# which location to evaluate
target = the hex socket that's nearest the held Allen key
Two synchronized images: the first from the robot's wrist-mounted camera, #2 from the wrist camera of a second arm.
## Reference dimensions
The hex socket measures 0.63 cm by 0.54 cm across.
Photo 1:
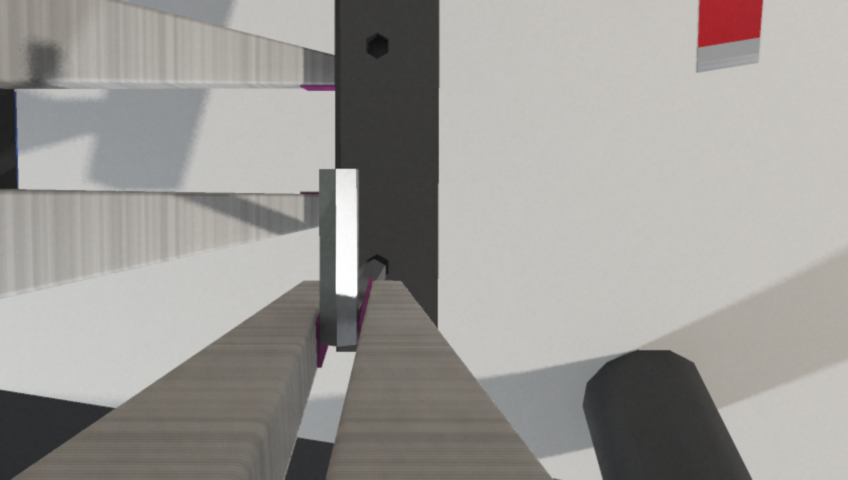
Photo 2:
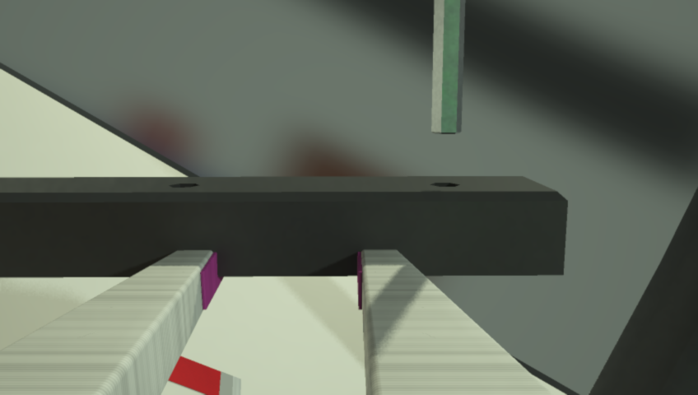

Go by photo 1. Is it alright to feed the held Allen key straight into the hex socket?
Yes. It's lined up and straight, so push it straight in.
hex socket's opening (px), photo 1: (377, 266)
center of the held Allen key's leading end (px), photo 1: (373, 271)
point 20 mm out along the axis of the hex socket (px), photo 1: (370, 276)
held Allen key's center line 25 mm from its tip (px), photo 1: (363, 286)
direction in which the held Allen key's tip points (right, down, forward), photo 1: [0.01, -0.07, 1.00]
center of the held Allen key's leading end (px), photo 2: (446, 133)
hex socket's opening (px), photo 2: (444, 184)
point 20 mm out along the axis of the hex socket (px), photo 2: (447, 84)
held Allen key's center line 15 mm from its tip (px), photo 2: (448, 56)
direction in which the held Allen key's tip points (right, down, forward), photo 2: [0.00, 0.99, 0.17]
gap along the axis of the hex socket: 10.4 mm
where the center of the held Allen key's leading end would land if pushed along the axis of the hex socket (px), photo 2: (444, 184)
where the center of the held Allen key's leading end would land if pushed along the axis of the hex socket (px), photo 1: (377, 266)
